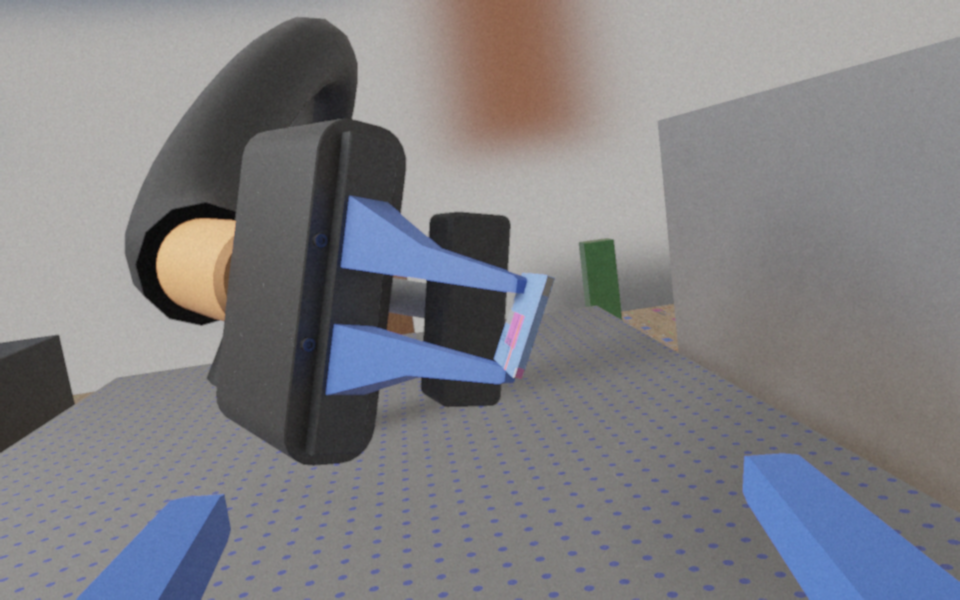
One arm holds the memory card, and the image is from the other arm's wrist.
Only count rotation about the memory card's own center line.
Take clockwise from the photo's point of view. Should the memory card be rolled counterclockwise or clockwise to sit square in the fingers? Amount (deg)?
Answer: Counterclockwise, 11°
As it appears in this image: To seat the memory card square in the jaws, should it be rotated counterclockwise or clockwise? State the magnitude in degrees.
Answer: Counterclockwise, 11°
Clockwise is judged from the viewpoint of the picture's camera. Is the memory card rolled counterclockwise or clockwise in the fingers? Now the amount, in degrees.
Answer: Clockwise, 11°
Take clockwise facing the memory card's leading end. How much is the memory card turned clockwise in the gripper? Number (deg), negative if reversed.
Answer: 11
